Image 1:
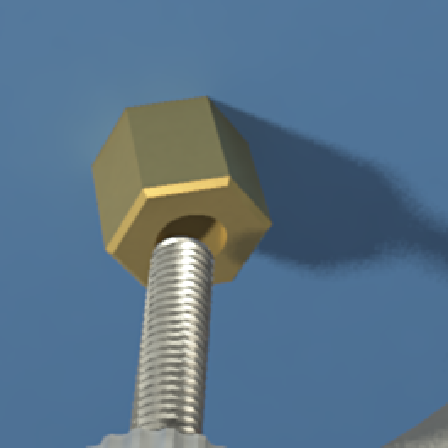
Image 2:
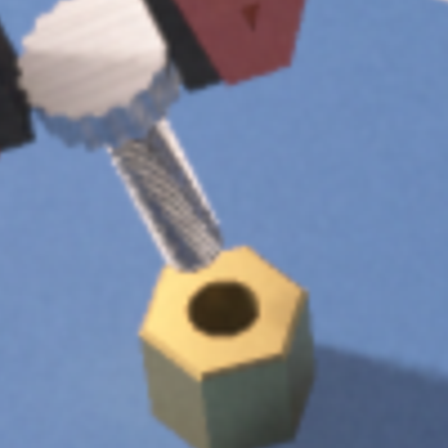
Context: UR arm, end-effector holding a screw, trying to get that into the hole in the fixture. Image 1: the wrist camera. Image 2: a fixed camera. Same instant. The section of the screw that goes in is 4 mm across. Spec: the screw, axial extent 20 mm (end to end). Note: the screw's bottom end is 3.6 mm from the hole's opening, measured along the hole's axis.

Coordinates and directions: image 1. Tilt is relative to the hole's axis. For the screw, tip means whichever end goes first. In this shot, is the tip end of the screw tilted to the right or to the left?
It's tilted to the right.
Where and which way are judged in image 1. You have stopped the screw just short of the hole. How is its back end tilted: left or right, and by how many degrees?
Left, 13°
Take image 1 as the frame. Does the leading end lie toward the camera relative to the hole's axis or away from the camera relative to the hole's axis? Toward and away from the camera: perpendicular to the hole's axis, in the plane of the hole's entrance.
Toward
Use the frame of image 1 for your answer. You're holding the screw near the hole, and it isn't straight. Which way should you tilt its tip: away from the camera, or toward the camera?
toward
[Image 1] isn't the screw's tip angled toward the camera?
no
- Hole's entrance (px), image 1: (190, 241)
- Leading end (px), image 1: (183, 258)
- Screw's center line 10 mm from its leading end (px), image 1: (170, 385)
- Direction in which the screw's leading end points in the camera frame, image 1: [0.02, -0.59, 0.81]
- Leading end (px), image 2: (194, 248)
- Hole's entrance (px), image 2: (223, 309)
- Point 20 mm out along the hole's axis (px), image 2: (197, 95)
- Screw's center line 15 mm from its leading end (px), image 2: (119, 101)
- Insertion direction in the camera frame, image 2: [0.05, 0.46, 0.89]
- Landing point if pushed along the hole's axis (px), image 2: (199, 285)
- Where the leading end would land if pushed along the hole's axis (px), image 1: (174, 218)
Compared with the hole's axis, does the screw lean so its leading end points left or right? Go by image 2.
Right
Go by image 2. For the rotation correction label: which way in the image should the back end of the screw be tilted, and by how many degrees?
Right, 13°
